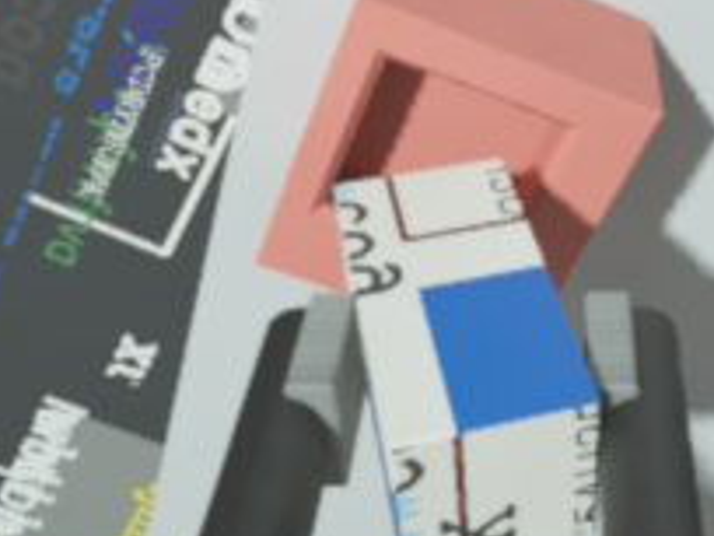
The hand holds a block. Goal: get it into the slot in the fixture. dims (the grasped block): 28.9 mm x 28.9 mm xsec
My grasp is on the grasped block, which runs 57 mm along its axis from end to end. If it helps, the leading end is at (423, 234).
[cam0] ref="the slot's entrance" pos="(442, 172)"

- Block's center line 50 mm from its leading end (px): (486, 451)
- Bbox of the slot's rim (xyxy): [321, 61, 568, 271]
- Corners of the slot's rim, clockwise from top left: (384, 61), (568, 132), (493, 271), (321, 211)
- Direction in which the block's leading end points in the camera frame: [-0.28, -0.55, 0.78]
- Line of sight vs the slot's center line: 35 deg
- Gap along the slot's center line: 0.0095 m
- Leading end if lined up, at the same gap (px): (437, 203)
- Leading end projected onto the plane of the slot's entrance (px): (428, 203)
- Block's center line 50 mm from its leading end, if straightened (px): (386, 449)
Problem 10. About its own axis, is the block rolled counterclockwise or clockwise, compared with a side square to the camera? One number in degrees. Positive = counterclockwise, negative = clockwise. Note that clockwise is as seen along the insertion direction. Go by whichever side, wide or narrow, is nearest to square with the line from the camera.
-9
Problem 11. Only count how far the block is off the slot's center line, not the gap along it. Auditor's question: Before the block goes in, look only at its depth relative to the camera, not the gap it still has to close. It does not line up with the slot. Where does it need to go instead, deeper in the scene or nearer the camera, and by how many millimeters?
Nearer the camera, 7.4 mm
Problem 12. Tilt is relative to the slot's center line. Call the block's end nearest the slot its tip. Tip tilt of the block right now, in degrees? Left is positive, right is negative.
+17°
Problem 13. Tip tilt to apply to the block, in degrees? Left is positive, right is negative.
-17°
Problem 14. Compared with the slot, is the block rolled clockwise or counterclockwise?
Counterclockwise
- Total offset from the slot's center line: 0.0076 m
